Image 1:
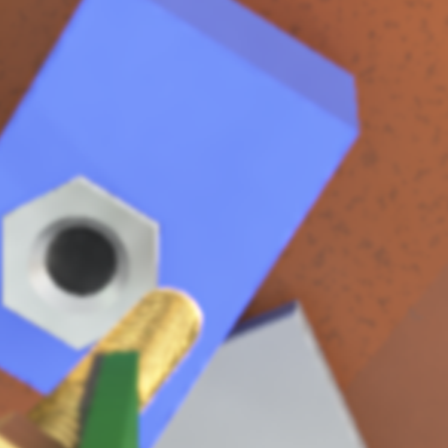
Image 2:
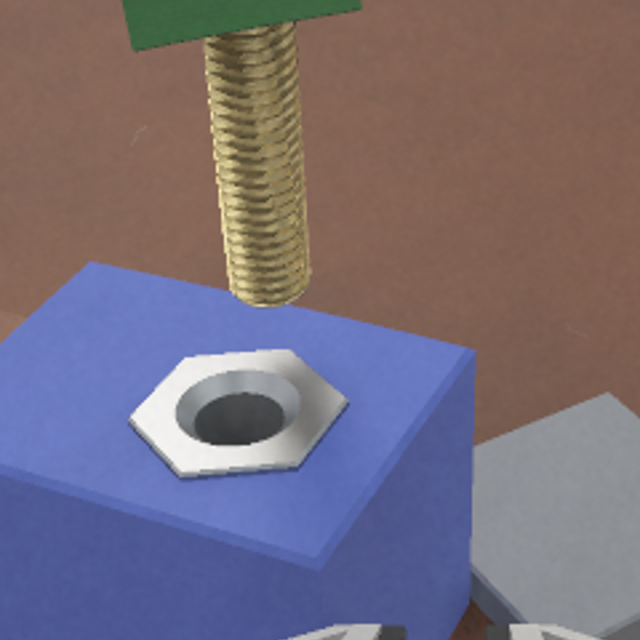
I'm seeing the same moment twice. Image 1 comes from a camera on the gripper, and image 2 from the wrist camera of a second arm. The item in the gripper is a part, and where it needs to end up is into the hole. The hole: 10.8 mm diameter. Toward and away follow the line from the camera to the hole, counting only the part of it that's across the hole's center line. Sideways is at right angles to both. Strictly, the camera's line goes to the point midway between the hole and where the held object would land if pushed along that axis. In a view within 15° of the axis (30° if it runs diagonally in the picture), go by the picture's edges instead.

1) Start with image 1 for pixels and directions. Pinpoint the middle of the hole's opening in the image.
[78, 265]
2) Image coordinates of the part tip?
[168, 320]
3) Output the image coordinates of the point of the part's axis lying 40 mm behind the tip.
[65, 438]
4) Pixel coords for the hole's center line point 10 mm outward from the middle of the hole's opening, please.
[65, 288]
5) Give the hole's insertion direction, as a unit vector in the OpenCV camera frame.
[0.03, -0.18, 0.98]
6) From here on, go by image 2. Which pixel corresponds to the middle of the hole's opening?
[237, 406]
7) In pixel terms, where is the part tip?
[270, 283]
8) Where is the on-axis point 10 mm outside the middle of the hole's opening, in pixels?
[229, 336]
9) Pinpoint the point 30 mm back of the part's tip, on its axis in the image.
[252, 80]
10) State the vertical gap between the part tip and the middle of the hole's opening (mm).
7.8 mm
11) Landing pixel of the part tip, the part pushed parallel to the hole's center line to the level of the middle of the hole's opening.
[274, 335]
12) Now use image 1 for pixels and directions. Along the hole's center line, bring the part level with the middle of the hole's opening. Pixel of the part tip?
[175, 301]
